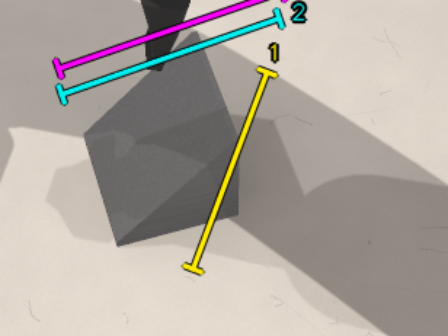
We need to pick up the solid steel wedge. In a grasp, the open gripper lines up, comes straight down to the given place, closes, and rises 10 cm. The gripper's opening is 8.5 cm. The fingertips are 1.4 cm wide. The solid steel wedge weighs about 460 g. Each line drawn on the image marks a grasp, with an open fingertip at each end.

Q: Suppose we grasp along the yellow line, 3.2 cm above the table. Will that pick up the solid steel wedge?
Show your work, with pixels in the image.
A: Open fingertips: (193, 269) and (267, 72)
Way in: clear.
The fingers overlap it by 1.5 cm from their tips.
They meet a corner or a slope.
That's too steep for friction to hold.
Answer: No.
